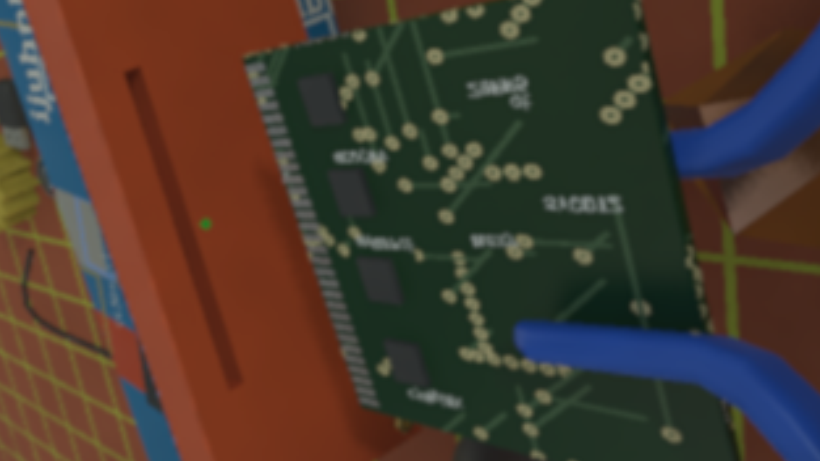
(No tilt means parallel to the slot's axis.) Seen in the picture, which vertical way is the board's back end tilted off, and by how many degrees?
Down, 3°

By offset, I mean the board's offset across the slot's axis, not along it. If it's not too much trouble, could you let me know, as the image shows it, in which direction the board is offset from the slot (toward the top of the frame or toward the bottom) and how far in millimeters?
Toward the bottom of the frame, 1.1 mm

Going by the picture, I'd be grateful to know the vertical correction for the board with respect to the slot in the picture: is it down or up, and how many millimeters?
Up, 1.1 mm

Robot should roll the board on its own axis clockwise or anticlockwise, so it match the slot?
clockwise

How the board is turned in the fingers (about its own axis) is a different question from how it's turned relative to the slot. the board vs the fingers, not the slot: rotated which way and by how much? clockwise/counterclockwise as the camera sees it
counterclockwise, 28°

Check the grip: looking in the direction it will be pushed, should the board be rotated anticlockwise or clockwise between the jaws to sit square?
It should be rotated clockwise between the jaws.

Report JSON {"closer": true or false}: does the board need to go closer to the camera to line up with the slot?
{"closer": true}

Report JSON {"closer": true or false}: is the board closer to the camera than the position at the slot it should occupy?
{"closer": false}

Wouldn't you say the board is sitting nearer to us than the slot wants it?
No
